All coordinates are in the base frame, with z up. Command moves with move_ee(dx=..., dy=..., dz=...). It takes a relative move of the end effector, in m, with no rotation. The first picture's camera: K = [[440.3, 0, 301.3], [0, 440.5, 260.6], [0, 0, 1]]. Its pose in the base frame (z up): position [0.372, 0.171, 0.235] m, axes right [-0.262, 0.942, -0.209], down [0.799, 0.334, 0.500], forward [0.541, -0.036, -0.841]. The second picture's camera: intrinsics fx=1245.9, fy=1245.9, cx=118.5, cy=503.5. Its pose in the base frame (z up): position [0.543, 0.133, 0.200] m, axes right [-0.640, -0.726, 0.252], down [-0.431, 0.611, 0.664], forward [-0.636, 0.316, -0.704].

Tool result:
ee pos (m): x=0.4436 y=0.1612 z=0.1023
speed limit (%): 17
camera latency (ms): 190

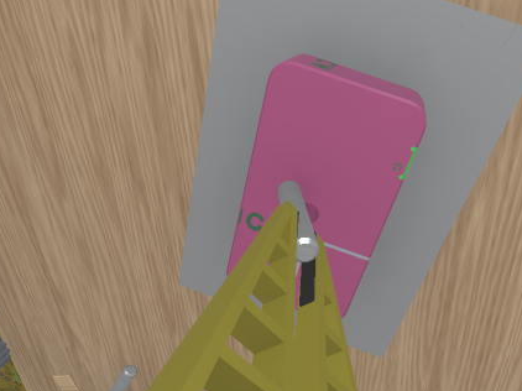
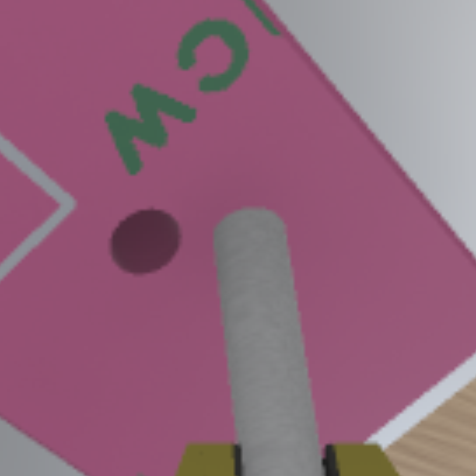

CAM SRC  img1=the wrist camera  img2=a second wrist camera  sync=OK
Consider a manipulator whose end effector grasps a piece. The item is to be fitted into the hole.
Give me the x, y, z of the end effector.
x=0.4436 y=0.1612 z=0.1023
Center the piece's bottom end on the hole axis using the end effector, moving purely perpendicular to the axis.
move_ee(dx=0.0078, dy=0.0105, dz=0.0000)
